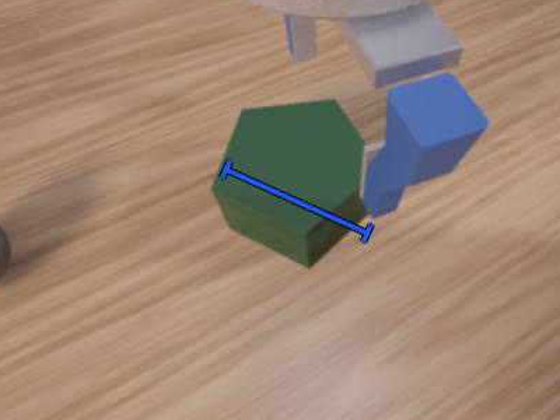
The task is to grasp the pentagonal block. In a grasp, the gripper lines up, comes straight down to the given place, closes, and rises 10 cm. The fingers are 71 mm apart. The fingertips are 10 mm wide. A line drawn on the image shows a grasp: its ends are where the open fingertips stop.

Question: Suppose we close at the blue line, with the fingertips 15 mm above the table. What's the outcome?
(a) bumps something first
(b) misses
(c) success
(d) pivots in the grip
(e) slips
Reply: c
